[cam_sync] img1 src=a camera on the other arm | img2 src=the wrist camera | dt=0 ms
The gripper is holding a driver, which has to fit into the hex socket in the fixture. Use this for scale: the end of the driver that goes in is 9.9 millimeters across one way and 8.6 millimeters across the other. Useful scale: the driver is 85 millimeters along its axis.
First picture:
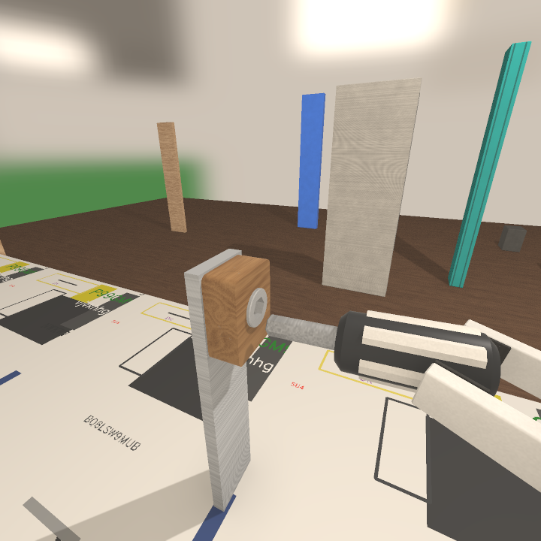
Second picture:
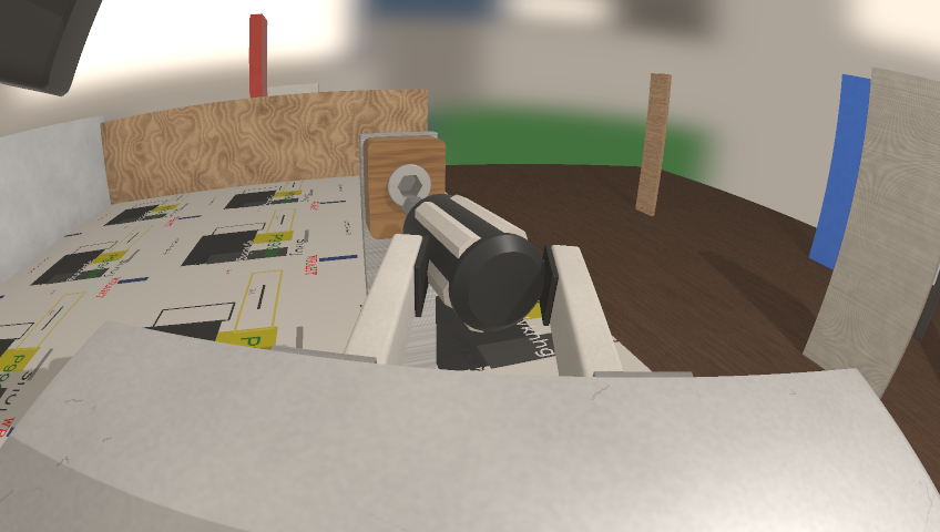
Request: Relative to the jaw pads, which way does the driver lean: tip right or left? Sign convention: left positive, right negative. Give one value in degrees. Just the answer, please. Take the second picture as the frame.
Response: +24
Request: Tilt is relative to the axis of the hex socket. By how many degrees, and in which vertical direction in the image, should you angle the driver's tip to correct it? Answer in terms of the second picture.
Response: 2° up
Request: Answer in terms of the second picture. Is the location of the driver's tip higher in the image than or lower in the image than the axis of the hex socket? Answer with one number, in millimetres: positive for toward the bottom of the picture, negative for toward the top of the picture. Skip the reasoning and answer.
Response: +8
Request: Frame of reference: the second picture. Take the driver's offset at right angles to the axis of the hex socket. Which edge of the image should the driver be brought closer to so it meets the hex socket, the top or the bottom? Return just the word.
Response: top
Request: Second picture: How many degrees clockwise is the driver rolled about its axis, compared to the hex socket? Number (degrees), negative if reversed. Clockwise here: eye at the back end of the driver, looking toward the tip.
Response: -1
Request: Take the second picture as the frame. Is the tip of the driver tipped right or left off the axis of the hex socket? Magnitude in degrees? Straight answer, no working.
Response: left, 1°
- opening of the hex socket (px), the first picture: (259, 308)
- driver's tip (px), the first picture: (269, 324)
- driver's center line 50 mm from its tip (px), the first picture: (384, 348)
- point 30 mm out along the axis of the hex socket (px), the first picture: (323, 322)
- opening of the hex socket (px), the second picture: (410, 186)
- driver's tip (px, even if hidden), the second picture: (412, 206)
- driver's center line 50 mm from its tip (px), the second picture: (454, 244)
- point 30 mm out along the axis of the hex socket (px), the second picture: (429, 204)
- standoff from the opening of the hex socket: 5 mm
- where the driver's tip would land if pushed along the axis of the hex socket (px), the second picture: (409, 203)
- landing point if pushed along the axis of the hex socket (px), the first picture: (259, 322)
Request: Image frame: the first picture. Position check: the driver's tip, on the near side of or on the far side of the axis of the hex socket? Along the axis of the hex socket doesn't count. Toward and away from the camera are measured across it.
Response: far side
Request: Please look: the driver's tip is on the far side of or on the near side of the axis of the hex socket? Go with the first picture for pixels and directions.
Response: far side
